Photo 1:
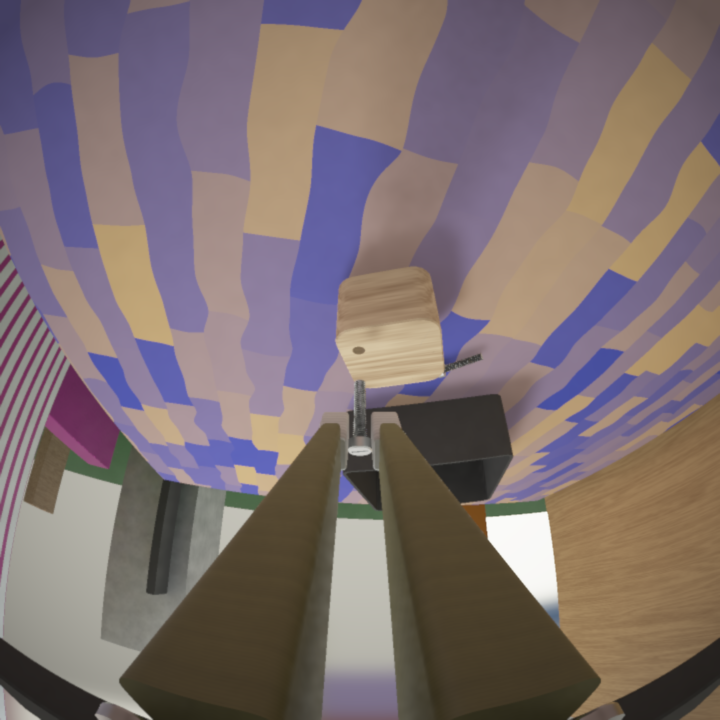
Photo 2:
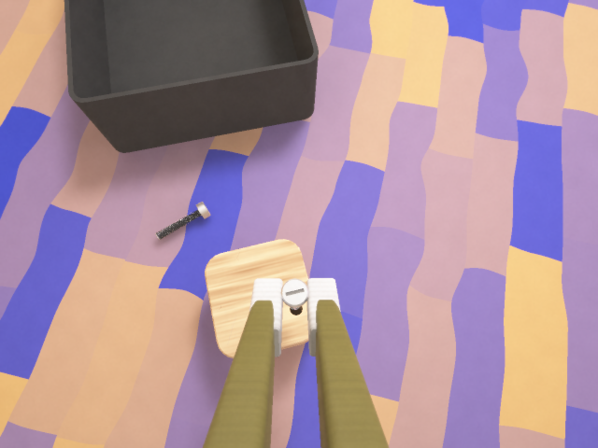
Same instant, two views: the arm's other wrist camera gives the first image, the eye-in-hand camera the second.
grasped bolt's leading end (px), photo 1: [359, 382]
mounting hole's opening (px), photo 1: [358, 350]
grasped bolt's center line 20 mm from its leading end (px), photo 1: [359, 424]
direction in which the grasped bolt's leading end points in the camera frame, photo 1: [0.00, -0.81, 0.59]
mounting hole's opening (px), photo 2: [296, 308]
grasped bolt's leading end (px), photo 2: [294, 304]
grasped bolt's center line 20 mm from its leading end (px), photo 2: [294, 297]
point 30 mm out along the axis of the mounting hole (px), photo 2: [296, 299]
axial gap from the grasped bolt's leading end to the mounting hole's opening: 17.0 mm
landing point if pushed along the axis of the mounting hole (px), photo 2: [294, 308]
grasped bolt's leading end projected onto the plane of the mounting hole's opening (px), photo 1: [359, 350]

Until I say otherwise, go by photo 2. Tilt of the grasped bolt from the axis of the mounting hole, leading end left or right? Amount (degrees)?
0°
